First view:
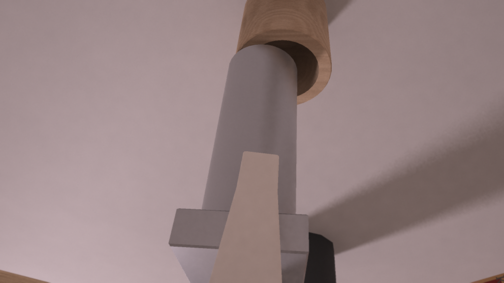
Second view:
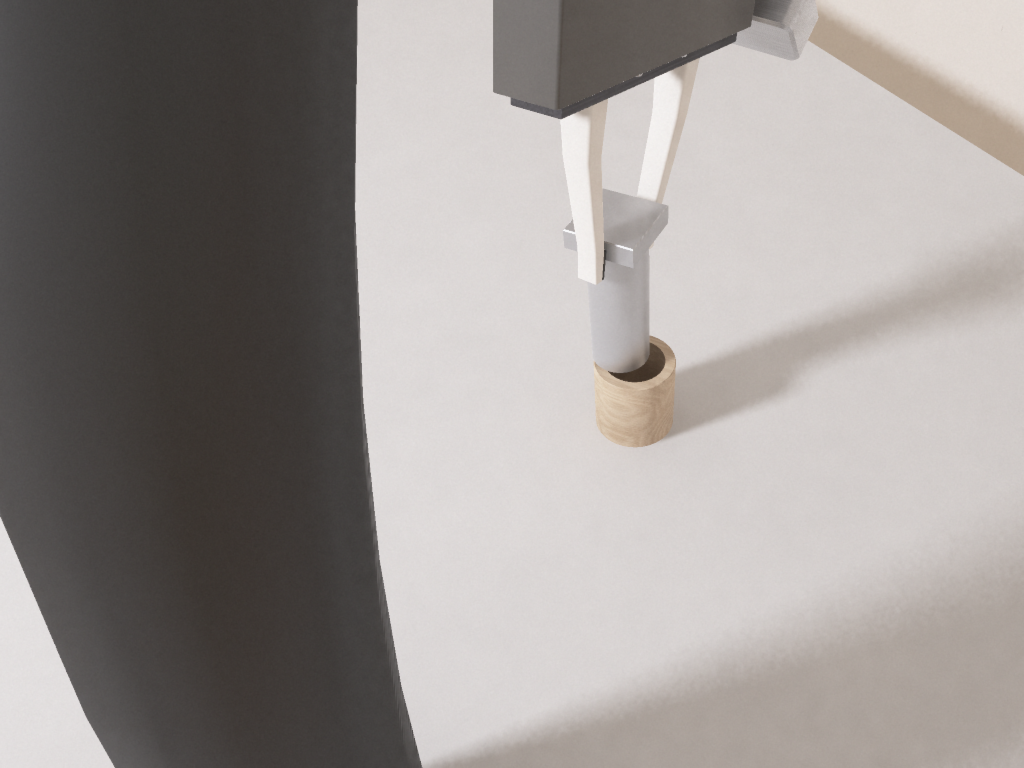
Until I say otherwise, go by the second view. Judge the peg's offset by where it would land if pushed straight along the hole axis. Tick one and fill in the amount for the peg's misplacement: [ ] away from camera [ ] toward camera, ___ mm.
Away from camera, 4.3 mm

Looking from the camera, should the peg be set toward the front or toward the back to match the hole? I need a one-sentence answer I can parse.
It should be set toward the front.

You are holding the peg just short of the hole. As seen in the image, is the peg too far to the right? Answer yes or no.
No

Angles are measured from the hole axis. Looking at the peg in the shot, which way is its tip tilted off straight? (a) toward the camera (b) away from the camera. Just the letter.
b

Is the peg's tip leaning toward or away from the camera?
It's leaning away from the camera.
